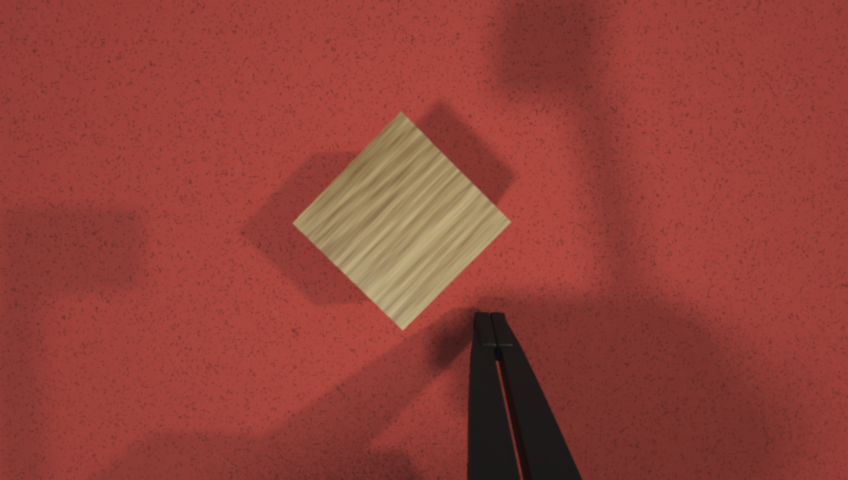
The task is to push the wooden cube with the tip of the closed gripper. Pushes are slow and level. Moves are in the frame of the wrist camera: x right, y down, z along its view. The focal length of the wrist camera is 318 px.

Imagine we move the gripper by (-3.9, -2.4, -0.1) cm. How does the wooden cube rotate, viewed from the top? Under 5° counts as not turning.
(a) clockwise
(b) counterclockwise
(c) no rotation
a
